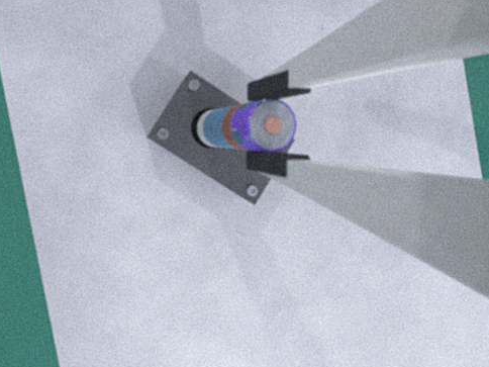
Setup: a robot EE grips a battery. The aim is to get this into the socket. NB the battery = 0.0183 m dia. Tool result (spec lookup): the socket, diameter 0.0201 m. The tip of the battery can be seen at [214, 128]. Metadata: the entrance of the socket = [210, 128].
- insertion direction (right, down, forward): [-0.13, -0.01, 0.99]
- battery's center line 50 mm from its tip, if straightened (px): [240, 125]
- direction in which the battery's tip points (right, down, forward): [-0.24, -0.01, 0.97]
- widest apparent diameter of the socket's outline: 40 px
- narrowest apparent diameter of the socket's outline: 39 px

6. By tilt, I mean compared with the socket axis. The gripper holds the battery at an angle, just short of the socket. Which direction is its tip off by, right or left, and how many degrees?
Left, 6 degrees
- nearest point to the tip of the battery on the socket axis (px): [211, 128]
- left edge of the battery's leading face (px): [197, 128]

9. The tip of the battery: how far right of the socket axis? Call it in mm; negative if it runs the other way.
+1.8
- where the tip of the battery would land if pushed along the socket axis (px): [214, 128]
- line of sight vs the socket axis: 11 deg
